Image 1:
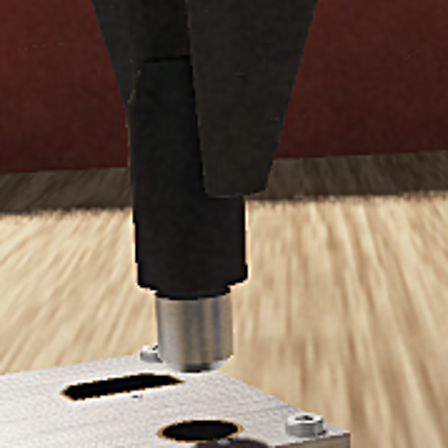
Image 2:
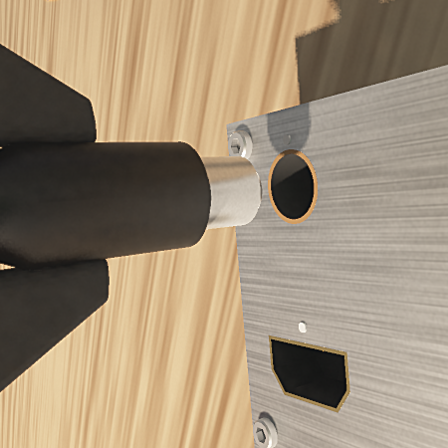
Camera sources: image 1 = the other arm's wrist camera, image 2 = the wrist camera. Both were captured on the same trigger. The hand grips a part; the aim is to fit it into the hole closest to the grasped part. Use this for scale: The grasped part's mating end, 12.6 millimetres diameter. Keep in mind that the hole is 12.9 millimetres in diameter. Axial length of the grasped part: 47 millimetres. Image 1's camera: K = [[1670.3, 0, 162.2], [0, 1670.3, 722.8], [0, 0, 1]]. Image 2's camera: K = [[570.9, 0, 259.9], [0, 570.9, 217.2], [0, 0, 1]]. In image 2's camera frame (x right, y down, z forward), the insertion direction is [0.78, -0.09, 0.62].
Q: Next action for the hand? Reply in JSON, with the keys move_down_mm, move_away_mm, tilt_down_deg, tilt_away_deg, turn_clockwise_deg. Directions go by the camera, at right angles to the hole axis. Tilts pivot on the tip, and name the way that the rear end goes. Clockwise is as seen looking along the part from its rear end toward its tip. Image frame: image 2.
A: {"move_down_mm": 0.0, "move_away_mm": 0.0, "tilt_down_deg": 0, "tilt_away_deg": 0, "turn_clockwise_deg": 0}
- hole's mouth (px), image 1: (199, 430)
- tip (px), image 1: (196, 366)
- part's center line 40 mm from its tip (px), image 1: (183, 109)
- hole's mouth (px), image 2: (291, 186)
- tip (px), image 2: (247, 190)
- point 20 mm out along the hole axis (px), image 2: (205, 193)
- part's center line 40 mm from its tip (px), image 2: (21, 206)
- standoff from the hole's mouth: 10.9 mm
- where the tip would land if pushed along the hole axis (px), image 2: (291, 186)
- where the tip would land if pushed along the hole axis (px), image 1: (199, 430)
